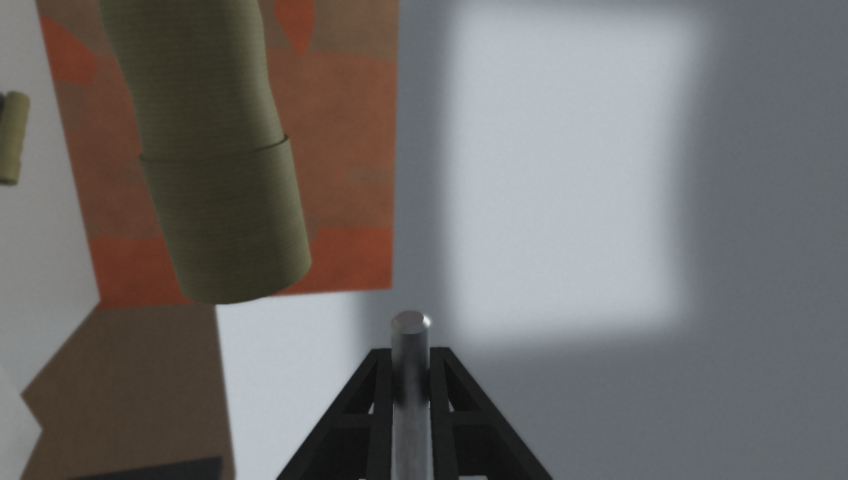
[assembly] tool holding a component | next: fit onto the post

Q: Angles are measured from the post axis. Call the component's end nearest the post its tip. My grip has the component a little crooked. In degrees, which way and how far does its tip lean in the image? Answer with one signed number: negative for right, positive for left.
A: -3°
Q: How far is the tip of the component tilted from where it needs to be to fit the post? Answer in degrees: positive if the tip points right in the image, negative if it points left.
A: +3°
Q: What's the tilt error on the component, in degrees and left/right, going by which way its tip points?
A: 3° right
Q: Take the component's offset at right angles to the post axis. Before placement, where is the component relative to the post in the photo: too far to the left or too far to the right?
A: It's too far to the left.
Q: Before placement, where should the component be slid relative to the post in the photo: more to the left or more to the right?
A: It should be slid more to the right.
